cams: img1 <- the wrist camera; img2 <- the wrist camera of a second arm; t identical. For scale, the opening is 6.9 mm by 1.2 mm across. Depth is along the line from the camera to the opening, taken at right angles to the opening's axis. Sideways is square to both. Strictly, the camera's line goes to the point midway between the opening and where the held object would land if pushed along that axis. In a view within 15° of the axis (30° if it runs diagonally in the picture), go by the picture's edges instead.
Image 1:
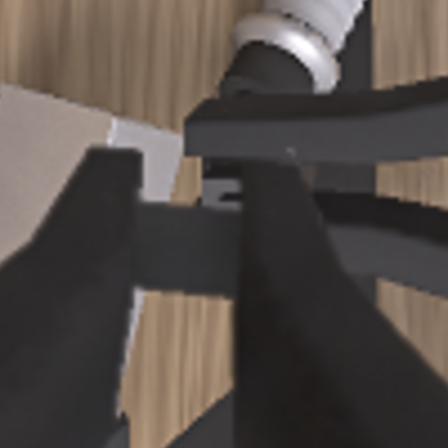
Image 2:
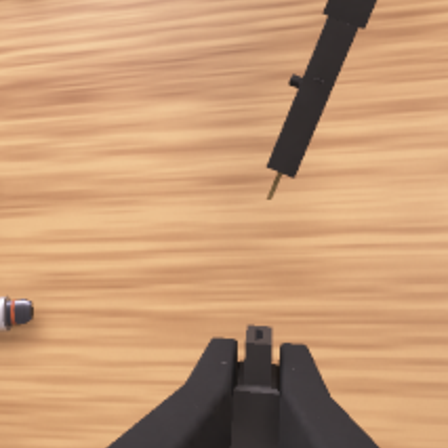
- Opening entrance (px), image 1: (241, 197)
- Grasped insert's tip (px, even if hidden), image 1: (189, 248)
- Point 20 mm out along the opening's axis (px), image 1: (211, 249)
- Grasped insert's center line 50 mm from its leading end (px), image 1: (186, 249)
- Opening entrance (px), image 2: (259, 334)
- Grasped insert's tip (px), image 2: (270, 196)
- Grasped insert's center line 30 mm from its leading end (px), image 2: (343, 20)
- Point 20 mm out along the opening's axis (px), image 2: (264, 212)
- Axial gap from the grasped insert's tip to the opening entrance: 22.5 mm
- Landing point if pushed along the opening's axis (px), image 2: (264, 331)
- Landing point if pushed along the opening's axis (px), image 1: (224, 190)
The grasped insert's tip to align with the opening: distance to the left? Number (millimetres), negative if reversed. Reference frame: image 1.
-2.1
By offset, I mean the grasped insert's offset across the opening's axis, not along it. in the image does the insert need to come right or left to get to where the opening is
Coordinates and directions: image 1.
right
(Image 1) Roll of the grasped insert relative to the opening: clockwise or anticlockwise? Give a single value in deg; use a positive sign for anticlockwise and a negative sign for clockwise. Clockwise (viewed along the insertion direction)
-4
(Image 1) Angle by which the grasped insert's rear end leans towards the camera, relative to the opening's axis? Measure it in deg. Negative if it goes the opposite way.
+22
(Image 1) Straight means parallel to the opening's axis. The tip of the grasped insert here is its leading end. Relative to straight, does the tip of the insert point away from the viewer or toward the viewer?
away
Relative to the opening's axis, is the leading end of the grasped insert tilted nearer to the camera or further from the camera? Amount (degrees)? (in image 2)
Further, 12 degrees
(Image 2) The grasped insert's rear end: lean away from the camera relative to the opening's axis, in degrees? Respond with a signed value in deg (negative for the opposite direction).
-12
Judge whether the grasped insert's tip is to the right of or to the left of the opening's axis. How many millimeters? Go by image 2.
Right, 0.8 mm
